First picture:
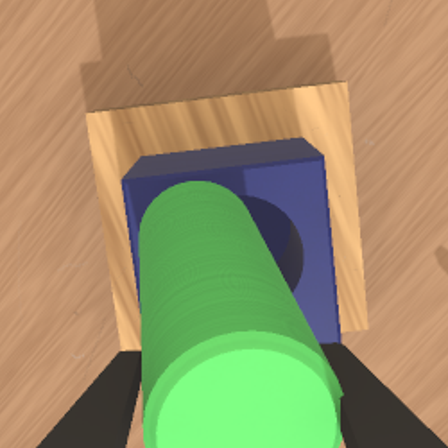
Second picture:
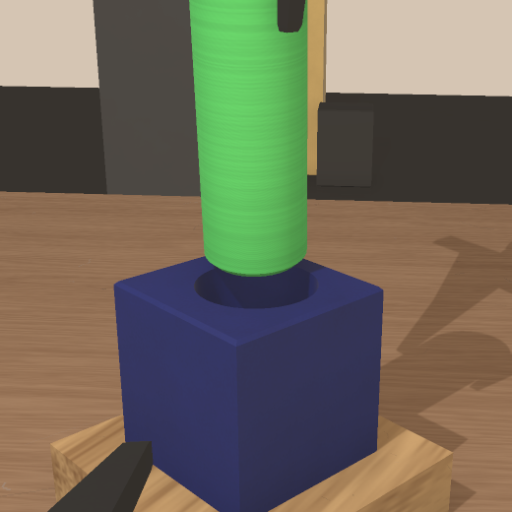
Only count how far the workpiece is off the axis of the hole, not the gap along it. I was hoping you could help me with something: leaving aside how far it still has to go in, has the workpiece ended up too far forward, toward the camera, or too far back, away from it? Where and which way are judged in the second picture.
back
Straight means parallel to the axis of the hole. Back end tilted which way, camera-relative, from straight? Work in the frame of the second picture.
Toward the camera.
